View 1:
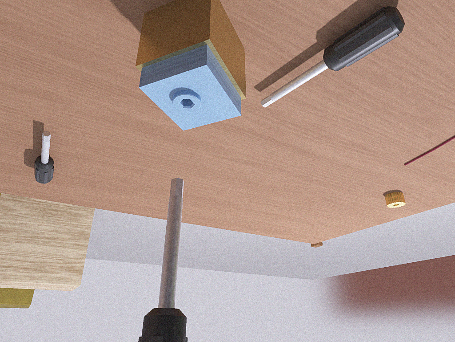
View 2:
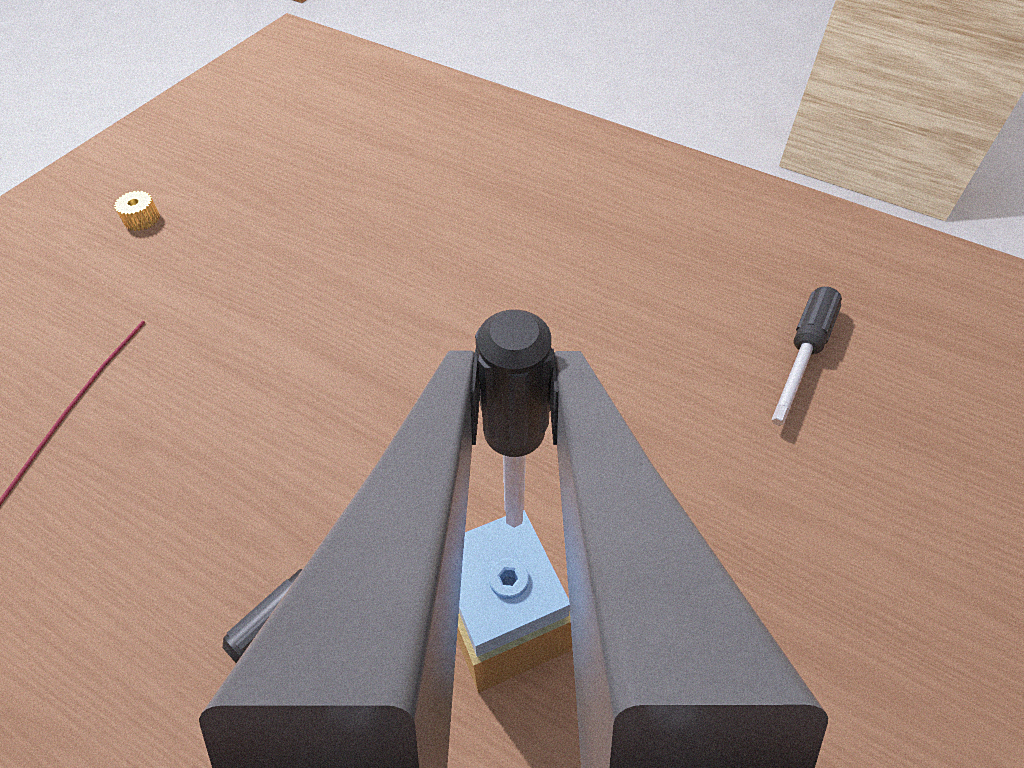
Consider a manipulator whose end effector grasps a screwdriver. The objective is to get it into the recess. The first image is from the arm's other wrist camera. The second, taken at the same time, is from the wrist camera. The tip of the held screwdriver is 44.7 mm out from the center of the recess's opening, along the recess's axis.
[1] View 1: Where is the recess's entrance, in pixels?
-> (186, 103)
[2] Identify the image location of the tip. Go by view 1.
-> (177, 180)
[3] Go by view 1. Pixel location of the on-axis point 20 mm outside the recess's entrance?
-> (184, 134)
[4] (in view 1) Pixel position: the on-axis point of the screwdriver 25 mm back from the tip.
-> (173, 228)
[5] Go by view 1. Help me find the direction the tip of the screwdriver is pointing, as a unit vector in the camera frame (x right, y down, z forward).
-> [0.00, -0.87, 0.49]
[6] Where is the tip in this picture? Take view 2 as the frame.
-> (514, 519)
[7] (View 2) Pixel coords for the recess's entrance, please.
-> (508, 576)
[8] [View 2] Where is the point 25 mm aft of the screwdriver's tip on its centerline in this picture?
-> (514, 488)
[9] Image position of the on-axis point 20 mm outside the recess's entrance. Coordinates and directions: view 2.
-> (508, 556)
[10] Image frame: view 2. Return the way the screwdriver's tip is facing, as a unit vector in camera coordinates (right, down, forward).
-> [0.00, 0.55, 0.83]
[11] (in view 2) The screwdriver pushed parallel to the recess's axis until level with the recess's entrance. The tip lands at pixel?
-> (514, 570)
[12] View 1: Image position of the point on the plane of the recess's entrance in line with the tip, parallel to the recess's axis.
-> (183, 107)
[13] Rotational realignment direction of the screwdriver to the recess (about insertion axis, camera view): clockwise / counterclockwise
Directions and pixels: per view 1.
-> counterclockwise
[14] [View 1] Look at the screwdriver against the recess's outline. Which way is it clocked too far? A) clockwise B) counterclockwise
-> A
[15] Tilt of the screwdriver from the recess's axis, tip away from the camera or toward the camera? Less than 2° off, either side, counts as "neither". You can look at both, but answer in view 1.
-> away
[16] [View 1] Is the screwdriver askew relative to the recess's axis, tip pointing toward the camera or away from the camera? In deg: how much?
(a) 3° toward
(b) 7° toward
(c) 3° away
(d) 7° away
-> c
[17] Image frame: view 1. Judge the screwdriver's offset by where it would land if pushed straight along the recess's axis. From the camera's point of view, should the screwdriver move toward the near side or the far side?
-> Toward the near side.
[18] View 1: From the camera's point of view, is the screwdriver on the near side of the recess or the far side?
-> The far side.
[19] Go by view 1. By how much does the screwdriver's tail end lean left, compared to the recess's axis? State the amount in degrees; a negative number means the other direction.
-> 1
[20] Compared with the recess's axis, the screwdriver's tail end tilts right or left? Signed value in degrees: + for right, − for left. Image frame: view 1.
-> -1
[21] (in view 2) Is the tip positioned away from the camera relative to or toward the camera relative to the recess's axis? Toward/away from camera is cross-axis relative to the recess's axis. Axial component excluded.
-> away
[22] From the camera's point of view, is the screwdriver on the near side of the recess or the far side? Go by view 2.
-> The far side.
